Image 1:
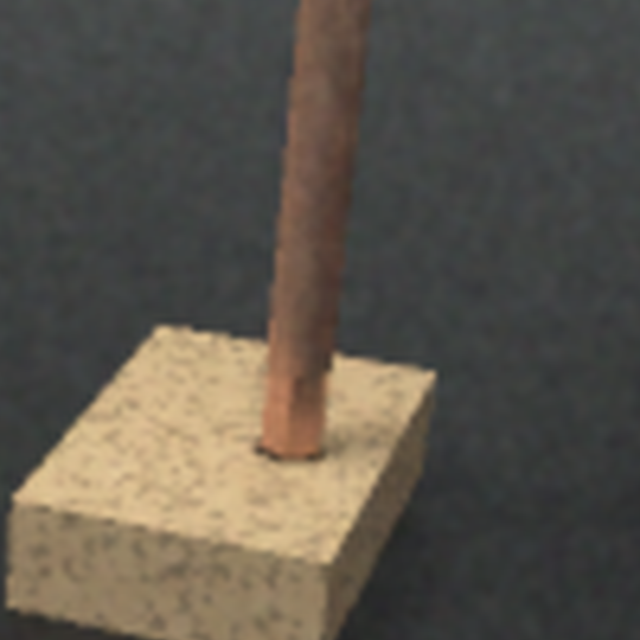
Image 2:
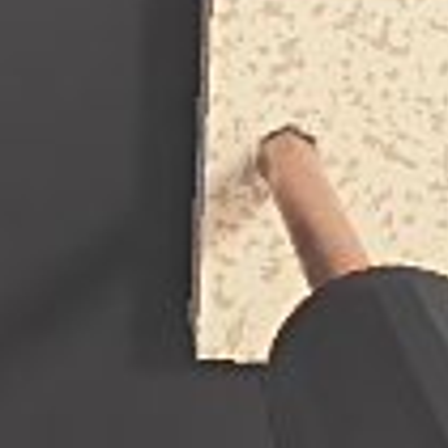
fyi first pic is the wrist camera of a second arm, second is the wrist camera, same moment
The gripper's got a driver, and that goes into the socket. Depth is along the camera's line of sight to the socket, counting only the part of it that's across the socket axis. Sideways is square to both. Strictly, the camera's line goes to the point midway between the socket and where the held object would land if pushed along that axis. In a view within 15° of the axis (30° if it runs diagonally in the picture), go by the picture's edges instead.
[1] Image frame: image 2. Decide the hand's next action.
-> It's lined up and straight, so guide it straight in.

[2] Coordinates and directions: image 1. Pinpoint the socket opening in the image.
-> (291, 449)

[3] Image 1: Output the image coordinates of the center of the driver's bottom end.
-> (291, 447)

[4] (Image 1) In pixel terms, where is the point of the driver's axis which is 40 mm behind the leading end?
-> (326, 97)

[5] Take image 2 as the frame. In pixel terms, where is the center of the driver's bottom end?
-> (286, 156)

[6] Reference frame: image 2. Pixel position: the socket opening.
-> (286, 156)

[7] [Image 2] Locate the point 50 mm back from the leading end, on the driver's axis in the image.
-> (350, 298)

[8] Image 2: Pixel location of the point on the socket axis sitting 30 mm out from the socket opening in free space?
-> (320, 240)

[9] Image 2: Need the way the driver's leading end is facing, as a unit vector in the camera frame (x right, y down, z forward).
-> [0.00, -0.17, 0.99]

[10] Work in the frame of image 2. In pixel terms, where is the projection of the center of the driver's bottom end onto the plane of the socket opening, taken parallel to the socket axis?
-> (286, 156)

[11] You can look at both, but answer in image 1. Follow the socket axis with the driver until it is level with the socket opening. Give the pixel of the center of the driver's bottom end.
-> (291, 449)
